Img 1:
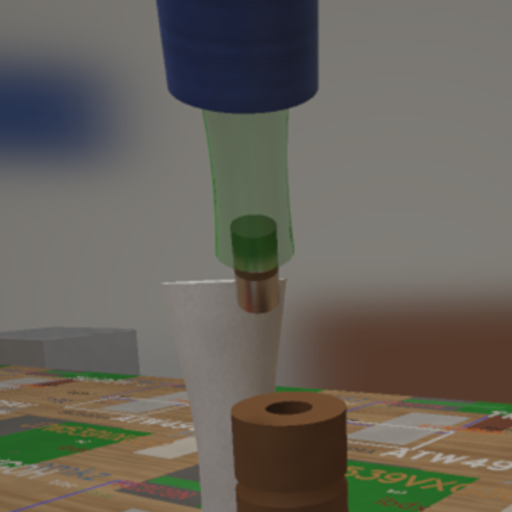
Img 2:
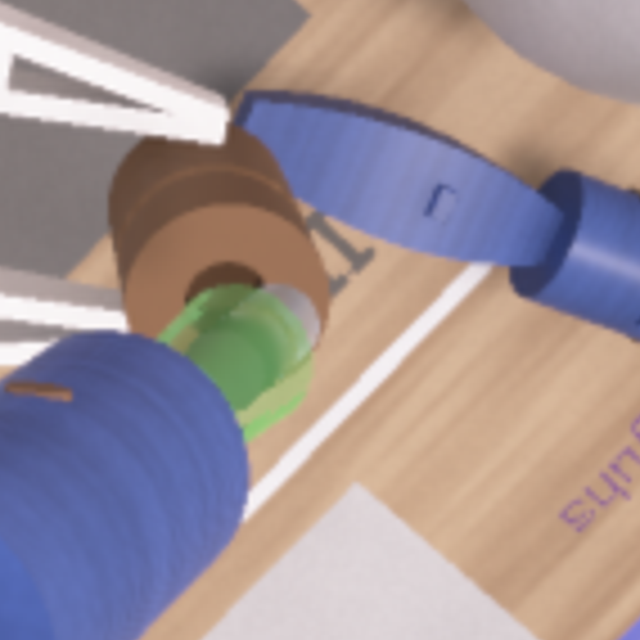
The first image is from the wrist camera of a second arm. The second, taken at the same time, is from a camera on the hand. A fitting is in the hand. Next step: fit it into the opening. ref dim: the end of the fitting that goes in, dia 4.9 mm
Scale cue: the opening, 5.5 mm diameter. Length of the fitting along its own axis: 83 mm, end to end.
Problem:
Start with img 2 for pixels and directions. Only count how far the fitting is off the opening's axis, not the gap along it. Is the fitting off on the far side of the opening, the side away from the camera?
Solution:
No

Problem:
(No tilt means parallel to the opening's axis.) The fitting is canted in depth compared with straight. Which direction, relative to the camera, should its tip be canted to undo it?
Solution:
Toward the camera

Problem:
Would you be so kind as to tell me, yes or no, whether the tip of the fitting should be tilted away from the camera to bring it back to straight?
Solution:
No

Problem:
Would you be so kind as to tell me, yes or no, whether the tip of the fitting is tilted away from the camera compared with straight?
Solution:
Yes

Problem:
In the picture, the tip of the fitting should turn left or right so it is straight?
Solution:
left

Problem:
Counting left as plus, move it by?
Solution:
2.9 mm

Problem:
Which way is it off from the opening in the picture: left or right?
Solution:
Right
